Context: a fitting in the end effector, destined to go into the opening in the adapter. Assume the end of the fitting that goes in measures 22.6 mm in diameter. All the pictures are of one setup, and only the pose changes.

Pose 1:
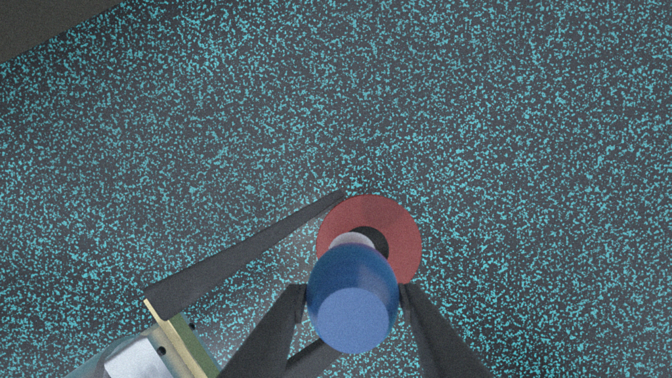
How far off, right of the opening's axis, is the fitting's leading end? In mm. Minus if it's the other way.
-6
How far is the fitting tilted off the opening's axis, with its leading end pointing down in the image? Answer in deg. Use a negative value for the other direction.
-10.1
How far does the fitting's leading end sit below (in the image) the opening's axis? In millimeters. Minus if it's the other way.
0
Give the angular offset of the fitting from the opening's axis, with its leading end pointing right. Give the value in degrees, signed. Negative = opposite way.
-1.7
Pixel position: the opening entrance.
[364, 250]
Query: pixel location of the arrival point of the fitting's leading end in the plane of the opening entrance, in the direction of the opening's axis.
[352, 250]

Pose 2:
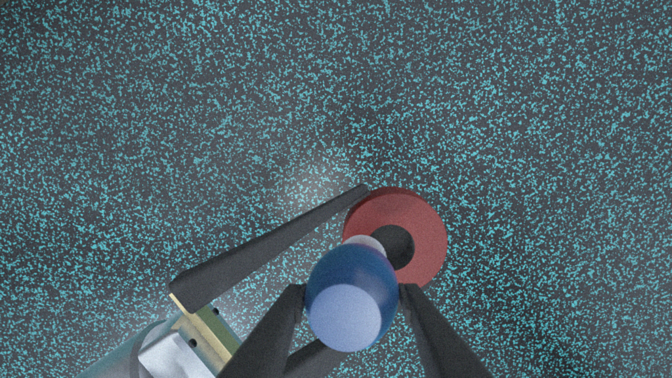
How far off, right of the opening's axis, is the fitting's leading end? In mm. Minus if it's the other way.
-14
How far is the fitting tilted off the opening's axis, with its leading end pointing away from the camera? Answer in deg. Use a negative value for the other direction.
+3.5
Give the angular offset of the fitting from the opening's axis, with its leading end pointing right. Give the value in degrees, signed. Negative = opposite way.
+6.3
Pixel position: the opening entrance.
[390, 248]
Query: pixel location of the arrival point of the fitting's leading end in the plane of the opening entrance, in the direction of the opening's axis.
[361, 247]

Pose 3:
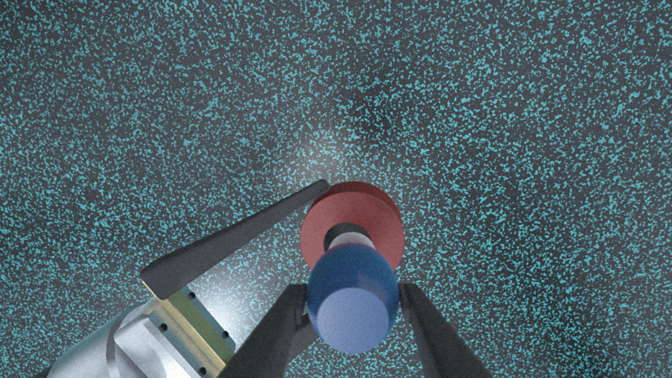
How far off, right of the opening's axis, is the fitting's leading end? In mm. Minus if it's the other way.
+3
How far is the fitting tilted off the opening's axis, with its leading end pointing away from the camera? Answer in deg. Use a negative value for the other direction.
+5.8
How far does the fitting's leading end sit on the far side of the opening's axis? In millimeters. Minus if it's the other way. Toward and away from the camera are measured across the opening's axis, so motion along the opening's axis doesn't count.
-1
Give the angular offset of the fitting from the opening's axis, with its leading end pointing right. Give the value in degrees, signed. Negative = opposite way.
-3.2
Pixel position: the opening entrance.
[347, 245]
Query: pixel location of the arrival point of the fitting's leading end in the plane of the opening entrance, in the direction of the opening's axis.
[353, 243]

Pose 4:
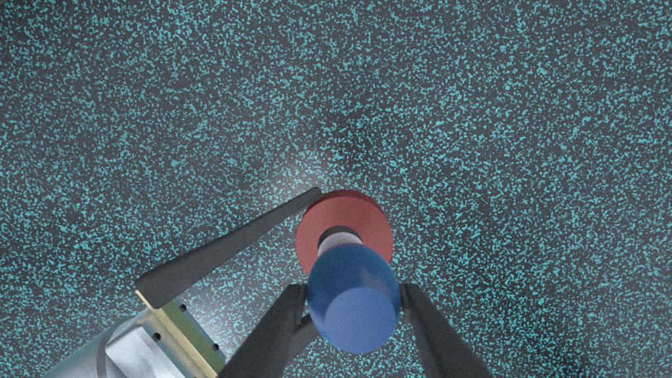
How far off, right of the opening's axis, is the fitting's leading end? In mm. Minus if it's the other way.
+1
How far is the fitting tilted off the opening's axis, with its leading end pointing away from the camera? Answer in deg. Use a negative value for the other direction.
+0.6
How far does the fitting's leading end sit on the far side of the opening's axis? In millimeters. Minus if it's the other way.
-5
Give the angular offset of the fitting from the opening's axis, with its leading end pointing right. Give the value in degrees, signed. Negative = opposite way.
-6.8
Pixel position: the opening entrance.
[340, 247]
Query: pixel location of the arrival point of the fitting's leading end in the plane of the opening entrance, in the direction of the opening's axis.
[342, 238]

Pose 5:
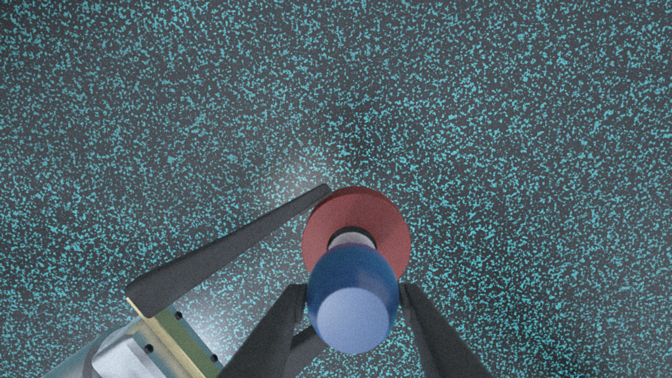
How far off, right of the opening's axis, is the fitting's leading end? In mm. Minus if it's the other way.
0
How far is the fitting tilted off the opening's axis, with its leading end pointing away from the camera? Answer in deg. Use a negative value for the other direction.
0.0
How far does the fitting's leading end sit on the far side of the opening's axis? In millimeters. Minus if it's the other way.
0
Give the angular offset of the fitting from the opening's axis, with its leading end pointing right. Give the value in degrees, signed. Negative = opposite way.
0.0
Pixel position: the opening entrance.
[351, 250]
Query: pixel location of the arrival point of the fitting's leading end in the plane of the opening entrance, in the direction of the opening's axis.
[351, 250]

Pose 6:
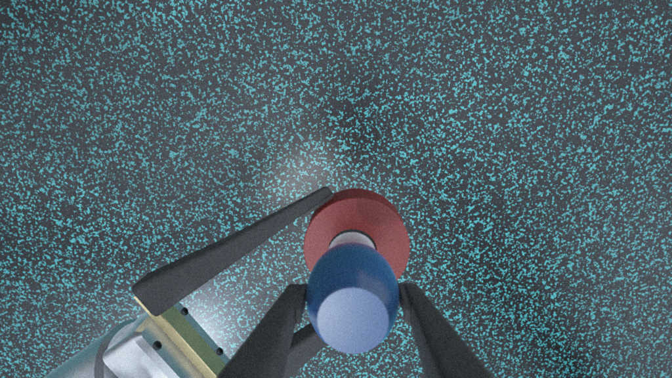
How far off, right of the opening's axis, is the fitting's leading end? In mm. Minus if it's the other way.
0
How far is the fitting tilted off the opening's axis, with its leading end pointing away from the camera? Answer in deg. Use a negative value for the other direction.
+2.8
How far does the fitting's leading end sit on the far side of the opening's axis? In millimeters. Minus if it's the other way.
-3
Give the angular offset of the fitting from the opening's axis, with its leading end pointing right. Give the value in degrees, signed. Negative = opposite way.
-0.1
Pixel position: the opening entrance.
[352, 252]
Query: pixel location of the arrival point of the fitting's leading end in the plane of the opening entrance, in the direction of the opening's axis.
[351, 246]

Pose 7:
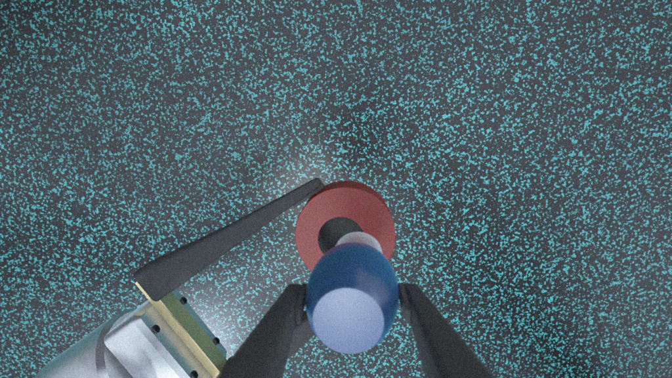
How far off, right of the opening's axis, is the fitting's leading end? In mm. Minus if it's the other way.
+9
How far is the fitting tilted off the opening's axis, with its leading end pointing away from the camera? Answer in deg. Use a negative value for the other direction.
-0.5
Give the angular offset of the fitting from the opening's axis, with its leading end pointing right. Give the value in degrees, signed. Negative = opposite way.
+2.9
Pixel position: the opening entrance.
[341, 239]
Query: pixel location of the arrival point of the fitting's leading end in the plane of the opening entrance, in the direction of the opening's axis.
[358, 240]
